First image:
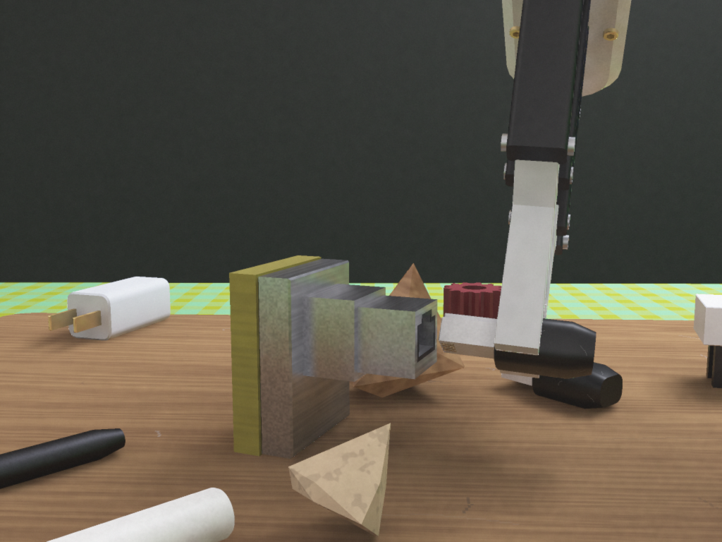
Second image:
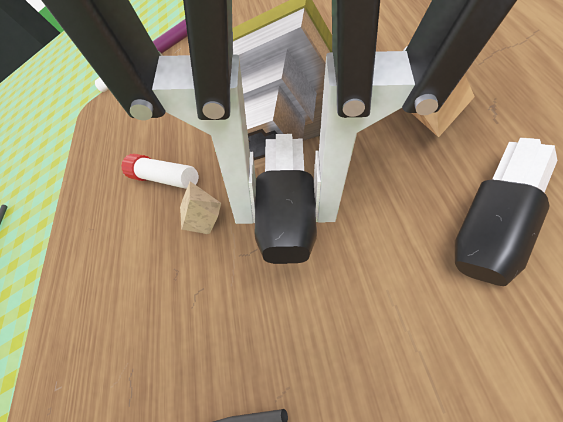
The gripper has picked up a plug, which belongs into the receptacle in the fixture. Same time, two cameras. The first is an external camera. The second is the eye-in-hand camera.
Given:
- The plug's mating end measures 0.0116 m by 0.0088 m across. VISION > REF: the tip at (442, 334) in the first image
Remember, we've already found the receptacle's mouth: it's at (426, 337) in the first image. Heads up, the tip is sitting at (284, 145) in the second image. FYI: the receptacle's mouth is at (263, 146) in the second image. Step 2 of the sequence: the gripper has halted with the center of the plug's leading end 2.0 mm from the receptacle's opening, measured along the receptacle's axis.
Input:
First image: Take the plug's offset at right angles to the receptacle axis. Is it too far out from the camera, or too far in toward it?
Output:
Too far out from the camera, 8 mm.

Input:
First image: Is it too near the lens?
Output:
No

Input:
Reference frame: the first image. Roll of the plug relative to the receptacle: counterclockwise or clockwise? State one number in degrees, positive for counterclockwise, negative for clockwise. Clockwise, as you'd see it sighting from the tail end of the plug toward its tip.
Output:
-30

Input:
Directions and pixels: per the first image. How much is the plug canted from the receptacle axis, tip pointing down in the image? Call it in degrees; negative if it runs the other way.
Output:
-2

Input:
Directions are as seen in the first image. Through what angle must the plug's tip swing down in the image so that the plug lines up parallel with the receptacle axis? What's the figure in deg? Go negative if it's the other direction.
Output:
+2

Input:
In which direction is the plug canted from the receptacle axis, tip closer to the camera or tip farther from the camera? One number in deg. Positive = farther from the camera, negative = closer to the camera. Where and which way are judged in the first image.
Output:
-8

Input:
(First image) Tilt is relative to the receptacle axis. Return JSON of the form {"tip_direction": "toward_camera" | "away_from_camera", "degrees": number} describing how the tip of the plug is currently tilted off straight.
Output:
{"tip_direction": "toward_camera", "degrees": 8}

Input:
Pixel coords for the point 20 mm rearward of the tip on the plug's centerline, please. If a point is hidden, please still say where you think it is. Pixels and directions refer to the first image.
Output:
(516, 344)

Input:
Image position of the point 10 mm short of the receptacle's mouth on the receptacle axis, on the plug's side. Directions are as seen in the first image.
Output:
(463, 341)

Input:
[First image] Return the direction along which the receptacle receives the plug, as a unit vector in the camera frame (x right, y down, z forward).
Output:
[-0.92, -0.06, 0.38]

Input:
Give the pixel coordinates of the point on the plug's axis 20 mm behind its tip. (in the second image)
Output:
(285, 196)

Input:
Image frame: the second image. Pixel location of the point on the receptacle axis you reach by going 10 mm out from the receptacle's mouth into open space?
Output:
(259, 169)

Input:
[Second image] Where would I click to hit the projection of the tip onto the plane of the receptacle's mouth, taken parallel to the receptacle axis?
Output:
(285, 140)

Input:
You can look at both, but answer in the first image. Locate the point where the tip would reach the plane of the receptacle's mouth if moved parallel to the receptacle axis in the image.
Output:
(435, 334)

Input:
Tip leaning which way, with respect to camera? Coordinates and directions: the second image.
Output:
Away from the camera.

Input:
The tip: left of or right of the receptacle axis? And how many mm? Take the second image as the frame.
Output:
7 mm right

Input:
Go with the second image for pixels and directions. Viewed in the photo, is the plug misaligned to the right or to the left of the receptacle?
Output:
Right
